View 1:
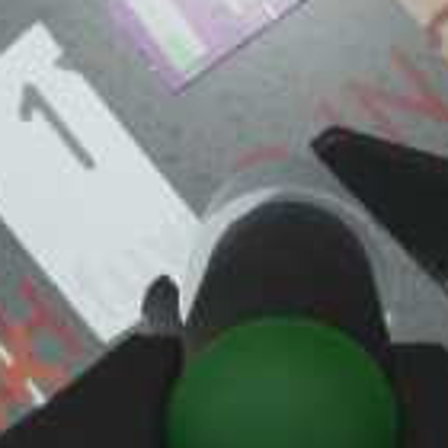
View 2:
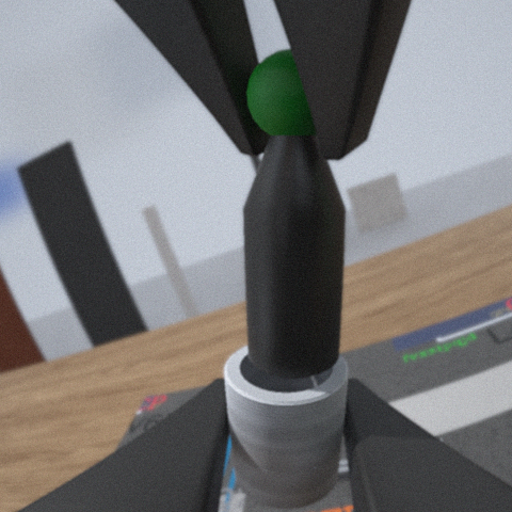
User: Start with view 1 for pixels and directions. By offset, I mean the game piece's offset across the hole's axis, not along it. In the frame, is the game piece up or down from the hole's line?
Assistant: It's up from the line in the frame.

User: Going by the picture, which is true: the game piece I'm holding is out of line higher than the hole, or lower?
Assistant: higher

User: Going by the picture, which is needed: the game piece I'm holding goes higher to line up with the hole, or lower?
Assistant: lower
